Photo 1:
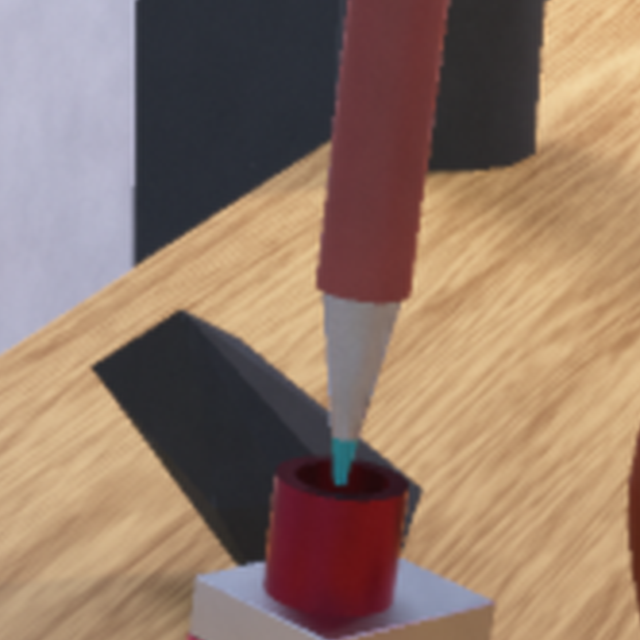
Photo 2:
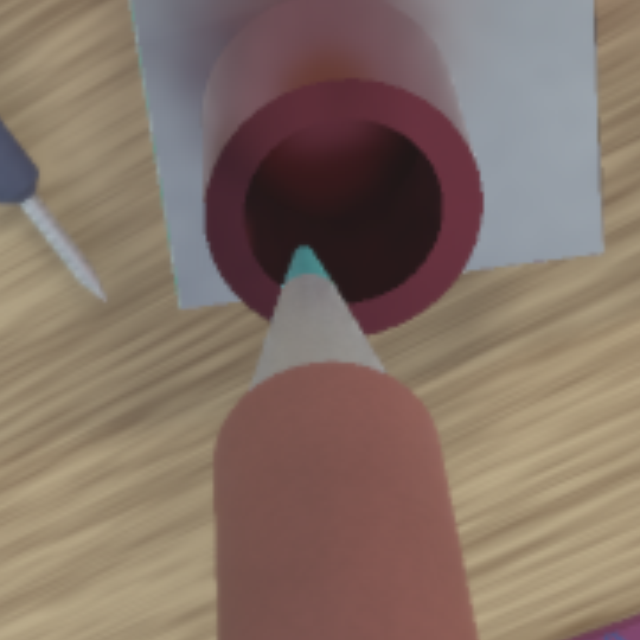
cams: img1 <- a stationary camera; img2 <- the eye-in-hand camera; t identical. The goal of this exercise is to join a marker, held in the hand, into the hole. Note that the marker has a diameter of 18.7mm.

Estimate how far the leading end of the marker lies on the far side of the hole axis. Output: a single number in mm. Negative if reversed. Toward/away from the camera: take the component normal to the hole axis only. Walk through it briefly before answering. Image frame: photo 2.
Photo 2: leading end at x=303, y=255, hole at x=343, y=213
Photo 1: leading end at x=339, y=483, hole at x=342, y=478
Let g be the gap along the axis, d the offset away from photo 2's camera, and s the offset to the right in photo 2
s ≈ -4.3 mm
In photo 2 it looks 3.3 mm out along the axis: 0.41 g + 0.91 d + 0.02 s = 3.3
In photo 1 it looks -1.1 mm out along the axis: 0.95 g - 0.22 d + 0.23 s = -1.1
Solving: g = 0.7 mm, d = 3.4 mm
So: 3.4
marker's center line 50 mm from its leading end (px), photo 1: x=369, y=235
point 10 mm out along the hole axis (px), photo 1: x=348, y=430
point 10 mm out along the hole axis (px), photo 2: x=350, y=258
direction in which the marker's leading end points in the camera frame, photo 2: [0.00, -0.58, 0.82]
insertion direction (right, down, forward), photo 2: [0.00, -0.58, 0.82]
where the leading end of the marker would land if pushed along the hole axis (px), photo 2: x=303, y=252
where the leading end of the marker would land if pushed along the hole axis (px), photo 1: x=339, y=486
